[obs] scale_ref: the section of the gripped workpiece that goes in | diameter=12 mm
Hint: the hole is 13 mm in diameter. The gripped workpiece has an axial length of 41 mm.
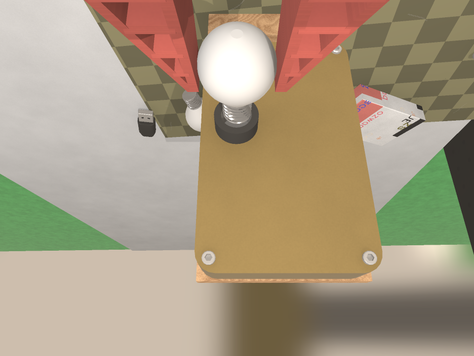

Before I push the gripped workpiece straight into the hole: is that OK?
Yes. It's lined up and straight, so guide it straight in.
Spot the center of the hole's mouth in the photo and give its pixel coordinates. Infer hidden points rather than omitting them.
[236, 114]
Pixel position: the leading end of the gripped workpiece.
[237, 112]
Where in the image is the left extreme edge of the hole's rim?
[221, 114]
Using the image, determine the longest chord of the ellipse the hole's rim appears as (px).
31 px
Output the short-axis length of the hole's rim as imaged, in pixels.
26 px
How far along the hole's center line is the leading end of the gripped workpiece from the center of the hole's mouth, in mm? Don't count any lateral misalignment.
1.5 mm
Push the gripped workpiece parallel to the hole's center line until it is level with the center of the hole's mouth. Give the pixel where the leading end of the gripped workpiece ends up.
[237, 114]
